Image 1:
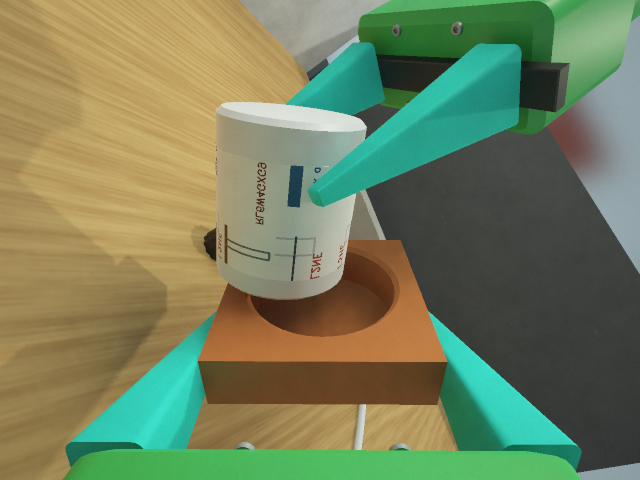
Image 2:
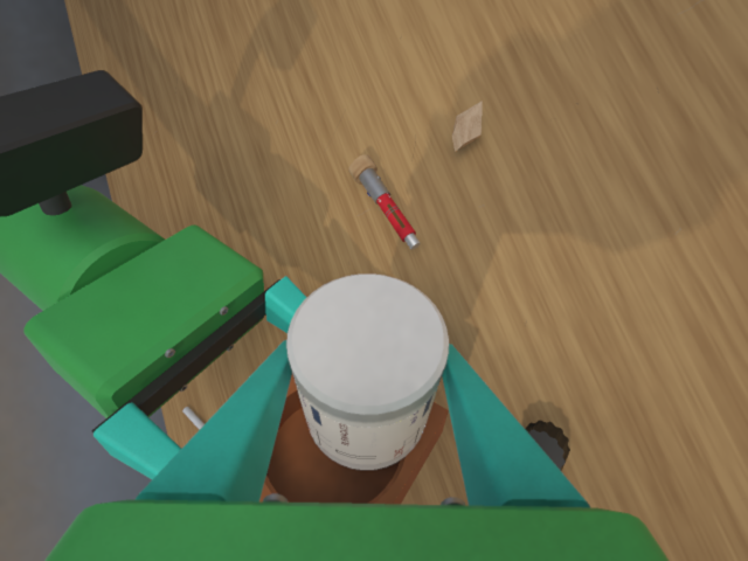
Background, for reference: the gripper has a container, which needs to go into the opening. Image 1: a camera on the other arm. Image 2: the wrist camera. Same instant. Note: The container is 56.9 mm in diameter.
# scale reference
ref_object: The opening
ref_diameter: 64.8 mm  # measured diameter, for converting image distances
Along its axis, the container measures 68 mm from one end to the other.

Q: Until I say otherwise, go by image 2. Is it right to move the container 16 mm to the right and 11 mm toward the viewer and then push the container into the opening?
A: Not yet. That move goes the wrong way. Swing the container's rear end 8° away from the viewer, pivoting on its leading end. Move the container 16 mm to the left and 11 mm toward the viewer. Then push it straight in.
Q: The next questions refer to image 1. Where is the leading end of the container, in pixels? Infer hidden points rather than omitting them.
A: x=280, y=266
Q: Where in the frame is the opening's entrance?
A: x=322, y=281
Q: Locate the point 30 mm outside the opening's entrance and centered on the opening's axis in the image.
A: x=322, y=221
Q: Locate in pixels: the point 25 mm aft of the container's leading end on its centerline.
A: x=284, y=216
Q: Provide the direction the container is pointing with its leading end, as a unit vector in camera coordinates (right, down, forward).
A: [-0.11, 0.90, 0.42]
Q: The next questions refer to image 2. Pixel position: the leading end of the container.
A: x=366, y=407
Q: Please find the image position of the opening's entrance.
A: x=332, y=436
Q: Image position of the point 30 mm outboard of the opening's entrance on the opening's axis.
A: x=329, y=402
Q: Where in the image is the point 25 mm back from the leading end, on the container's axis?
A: x=367, y=385
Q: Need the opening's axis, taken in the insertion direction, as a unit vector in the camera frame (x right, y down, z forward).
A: [-0.02, 0.73, 0.69]
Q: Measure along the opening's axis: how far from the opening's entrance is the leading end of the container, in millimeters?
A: 4 mm
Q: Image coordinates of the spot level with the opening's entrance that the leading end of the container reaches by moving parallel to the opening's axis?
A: x=366, y=411
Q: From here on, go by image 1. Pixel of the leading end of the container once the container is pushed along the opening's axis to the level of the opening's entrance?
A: x=281, y=273
